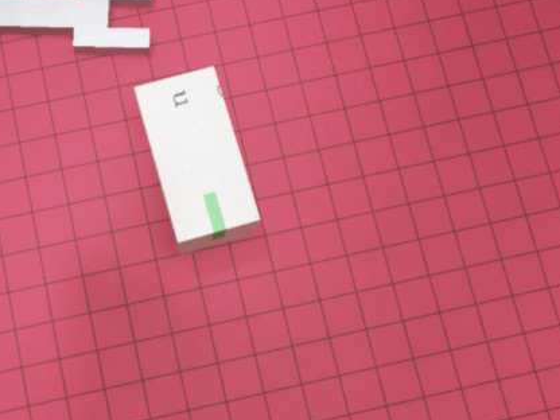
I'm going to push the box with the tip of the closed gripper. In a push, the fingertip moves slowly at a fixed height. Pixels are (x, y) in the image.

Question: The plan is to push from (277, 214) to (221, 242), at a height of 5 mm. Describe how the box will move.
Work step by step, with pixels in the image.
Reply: In the image, it goes mostly left.
The center of mass is at (196, 164). Projected to the push's height, it's at (195, 173).
The push's line passes below the center of mass.
Pushing left, below the center of mass, turns it clockwise.
Answer: It slides, and turns clockwise by about 25° (seen from above).
